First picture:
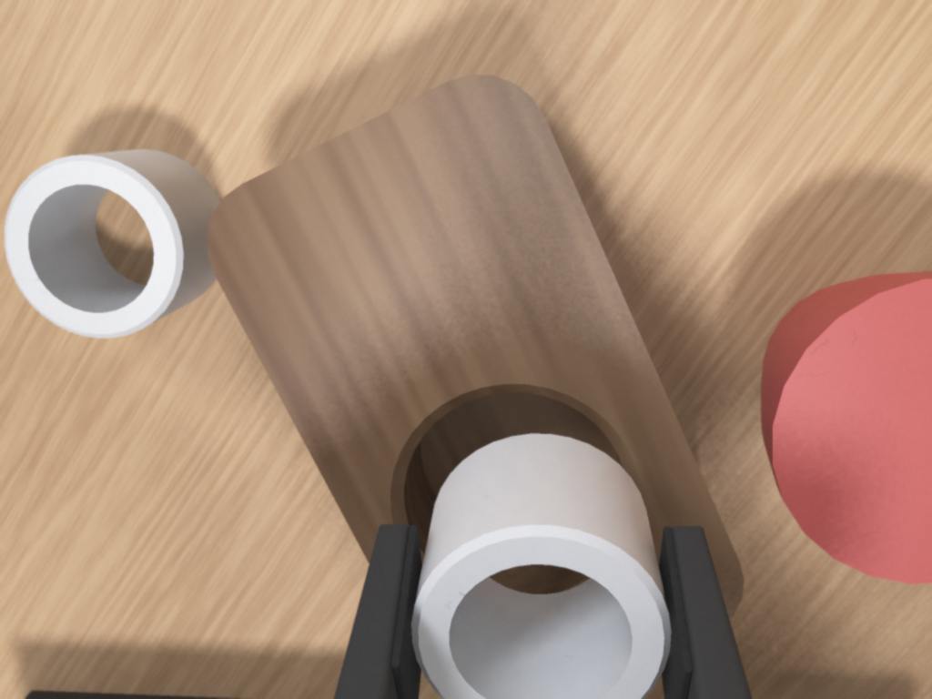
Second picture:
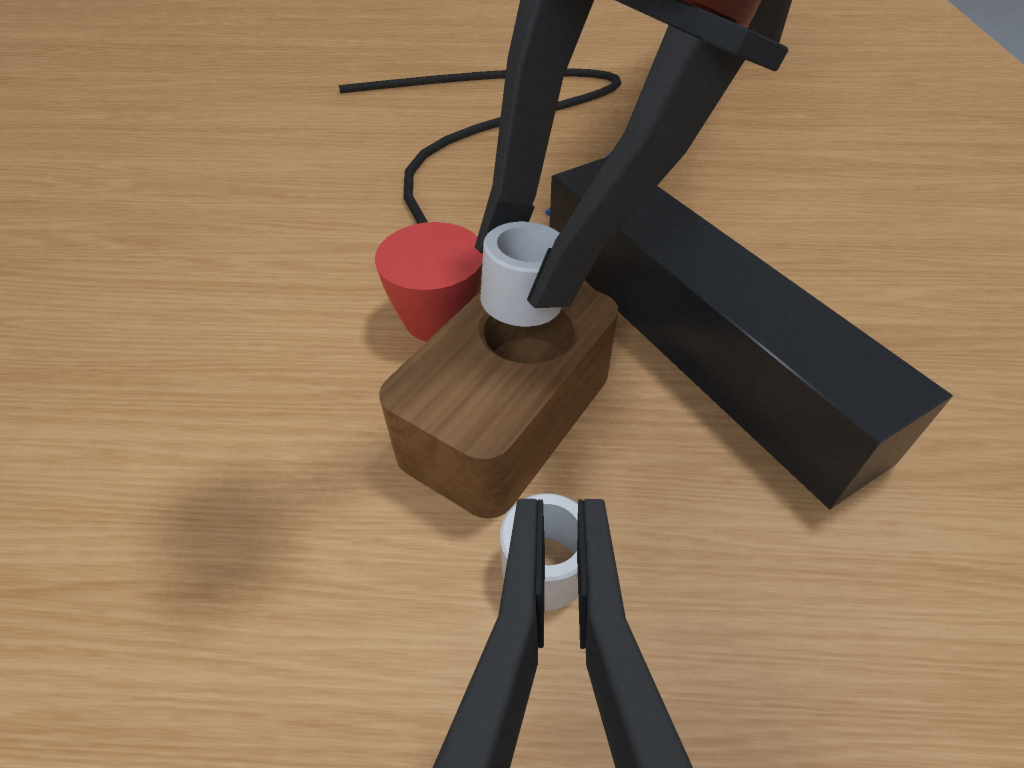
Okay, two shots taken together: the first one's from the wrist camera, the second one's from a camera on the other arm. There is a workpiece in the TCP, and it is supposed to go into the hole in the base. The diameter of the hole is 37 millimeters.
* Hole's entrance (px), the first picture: (514, 504)
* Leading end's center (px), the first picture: (539, 530)
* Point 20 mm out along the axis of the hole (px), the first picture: (511, 562)
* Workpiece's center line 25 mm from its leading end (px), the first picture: (539, 638)
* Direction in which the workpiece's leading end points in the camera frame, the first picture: [0.07, -0.36, 0.93]
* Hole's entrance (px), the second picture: (528, 326)
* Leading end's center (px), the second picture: (521, 299)
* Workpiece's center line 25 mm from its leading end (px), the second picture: (527, 245)
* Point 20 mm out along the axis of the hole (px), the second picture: (529, 288)
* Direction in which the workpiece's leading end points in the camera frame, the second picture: [-0.08, 0.69, 0.72]
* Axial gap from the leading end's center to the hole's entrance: 12.2 mm
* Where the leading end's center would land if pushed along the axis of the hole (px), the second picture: (521, 322)
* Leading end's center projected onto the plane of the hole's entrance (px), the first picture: (538, 498)
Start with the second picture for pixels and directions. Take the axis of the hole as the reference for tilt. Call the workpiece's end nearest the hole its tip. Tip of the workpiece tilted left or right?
Left
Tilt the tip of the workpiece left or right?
Right
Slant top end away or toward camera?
toward
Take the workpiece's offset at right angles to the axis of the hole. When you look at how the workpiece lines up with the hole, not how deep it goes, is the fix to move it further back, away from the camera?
No
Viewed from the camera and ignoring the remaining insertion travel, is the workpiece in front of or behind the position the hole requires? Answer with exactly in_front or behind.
behind
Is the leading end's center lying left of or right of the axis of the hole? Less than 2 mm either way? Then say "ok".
Left
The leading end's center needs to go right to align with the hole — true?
Yes
